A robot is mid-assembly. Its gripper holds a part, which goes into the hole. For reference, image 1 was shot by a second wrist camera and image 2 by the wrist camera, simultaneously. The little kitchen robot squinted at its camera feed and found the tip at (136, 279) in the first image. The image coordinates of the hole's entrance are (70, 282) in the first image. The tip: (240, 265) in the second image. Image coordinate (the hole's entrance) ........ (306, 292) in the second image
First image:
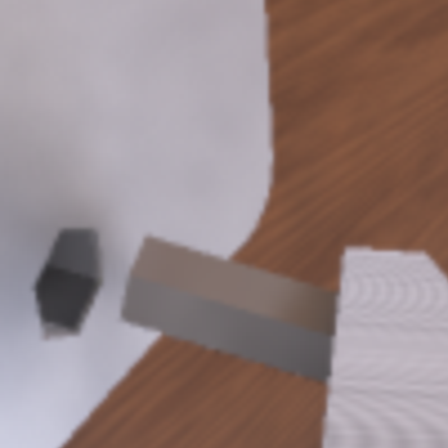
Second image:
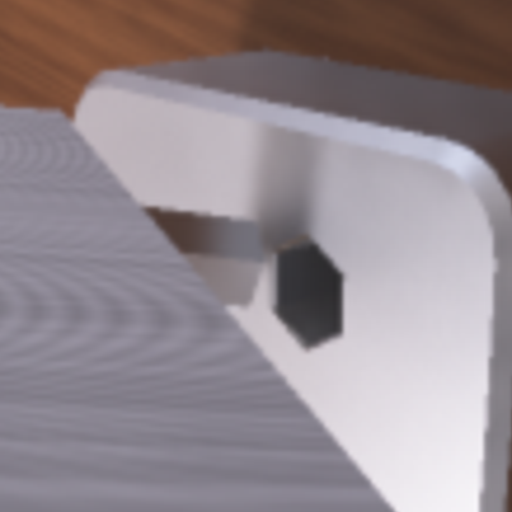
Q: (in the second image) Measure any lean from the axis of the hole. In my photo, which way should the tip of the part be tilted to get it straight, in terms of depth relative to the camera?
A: Away from the camera
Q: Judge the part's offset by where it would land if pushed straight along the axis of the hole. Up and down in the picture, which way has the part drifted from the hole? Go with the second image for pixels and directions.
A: Up
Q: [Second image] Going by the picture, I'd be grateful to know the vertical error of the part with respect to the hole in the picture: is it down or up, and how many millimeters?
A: Up, 5 mm
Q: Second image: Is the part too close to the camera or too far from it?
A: Too far
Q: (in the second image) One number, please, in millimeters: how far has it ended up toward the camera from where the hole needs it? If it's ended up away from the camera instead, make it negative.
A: -5 mm
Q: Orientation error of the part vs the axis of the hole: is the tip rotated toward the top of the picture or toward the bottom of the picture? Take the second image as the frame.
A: down
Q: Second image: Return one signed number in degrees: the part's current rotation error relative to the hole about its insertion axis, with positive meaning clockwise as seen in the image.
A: 14
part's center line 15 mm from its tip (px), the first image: (259, 317)
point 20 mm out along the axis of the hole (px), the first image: (225, 325)
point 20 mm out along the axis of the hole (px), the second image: (168, 328)
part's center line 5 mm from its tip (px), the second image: (203, 260)
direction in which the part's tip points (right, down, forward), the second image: [0.93, 0.16, 0.34]
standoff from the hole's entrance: 4 mm
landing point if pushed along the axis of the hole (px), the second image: (269, 258)
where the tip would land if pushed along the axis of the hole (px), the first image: (104, 271)
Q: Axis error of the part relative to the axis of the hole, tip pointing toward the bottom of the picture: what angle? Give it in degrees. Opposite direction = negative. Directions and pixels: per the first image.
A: -2
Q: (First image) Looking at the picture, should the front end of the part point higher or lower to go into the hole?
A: lower
